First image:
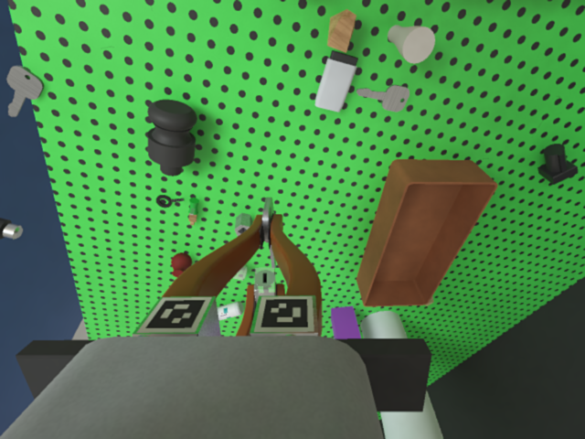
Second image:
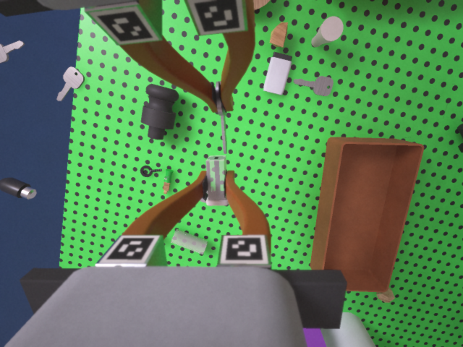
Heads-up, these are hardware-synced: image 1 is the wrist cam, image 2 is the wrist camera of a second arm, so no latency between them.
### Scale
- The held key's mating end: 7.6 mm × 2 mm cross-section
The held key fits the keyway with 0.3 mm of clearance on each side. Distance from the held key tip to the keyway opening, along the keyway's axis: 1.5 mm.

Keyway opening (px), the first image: (264, 278)
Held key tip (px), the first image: (274, 266)
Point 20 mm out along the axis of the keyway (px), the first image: (262, 256)
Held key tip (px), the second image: (225, 153)
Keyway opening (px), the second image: (216, 157)
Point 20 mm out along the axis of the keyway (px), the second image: (215, 130)
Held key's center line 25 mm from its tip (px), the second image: (223, 119)
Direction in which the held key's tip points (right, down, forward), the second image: [0.06, 0.97, 0.23]
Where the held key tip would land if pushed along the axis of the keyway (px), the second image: (225, 155)
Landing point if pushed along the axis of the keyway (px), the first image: (274, 268)
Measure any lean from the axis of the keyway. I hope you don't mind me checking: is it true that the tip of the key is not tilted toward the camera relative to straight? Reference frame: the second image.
No
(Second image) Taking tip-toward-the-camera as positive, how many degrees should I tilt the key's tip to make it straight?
-2 degrees
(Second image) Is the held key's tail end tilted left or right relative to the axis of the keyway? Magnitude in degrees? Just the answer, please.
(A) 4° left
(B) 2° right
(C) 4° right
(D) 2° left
D
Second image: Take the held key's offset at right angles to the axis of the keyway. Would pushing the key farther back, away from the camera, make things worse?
Yes
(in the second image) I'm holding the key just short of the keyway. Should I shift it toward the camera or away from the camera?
I should shift it toward the camera.
